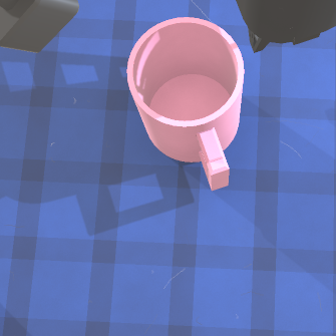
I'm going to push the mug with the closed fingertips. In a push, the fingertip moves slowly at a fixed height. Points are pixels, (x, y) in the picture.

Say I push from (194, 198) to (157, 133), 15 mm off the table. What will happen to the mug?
It slides, and turns clockwise by about 25° (seen from above).
